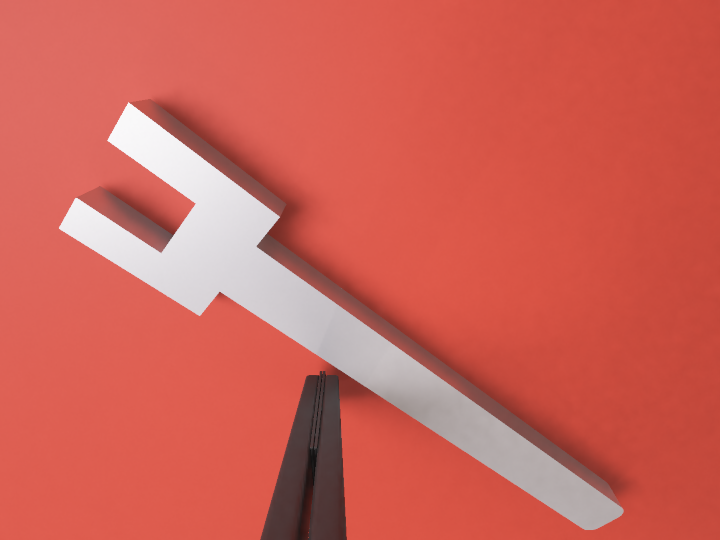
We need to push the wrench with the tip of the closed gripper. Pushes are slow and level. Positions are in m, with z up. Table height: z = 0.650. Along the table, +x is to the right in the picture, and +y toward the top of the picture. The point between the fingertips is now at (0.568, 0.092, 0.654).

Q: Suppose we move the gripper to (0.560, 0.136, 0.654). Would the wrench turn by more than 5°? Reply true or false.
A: true
